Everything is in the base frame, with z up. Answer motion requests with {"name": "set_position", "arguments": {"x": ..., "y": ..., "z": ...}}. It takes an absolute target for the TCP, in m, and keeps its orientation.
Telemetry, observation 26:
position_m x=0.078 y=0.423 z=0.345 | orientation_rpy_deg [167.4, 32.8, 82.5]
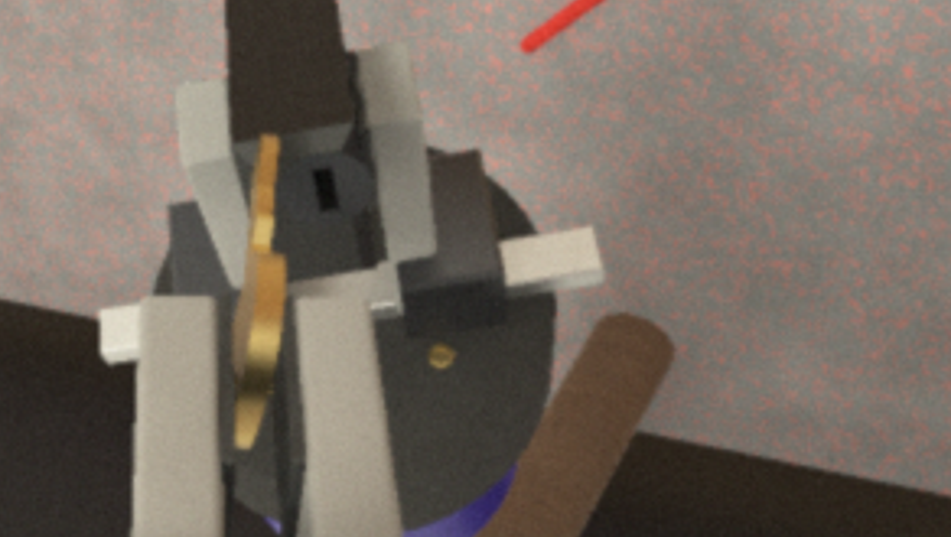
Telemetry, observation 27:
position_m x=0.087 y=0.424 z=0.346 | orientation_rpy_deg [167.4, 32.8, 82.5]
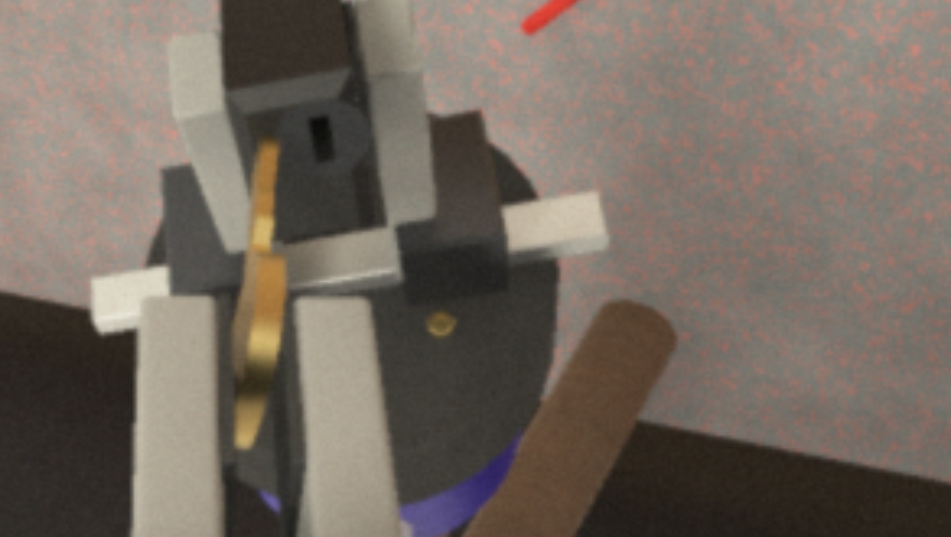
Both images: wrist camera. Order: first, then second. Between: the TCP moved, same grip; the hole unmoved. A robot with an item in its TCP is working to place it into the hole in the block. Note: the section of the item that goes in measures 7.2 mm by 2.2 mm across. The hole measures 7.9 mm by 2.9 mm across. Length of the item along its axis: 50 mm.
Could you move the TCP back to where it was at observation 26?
{"name": "set_position", "arguments": {"x": 0.078, "y": 0.423, "z": 0.345}}
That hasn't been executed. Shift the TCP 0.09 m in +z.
{"name": "set_position", "arguments": {"x": 0.087, "y": 0.424, "z": 0.436}}
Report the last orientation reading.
[167.4, 32.8, 82.5]
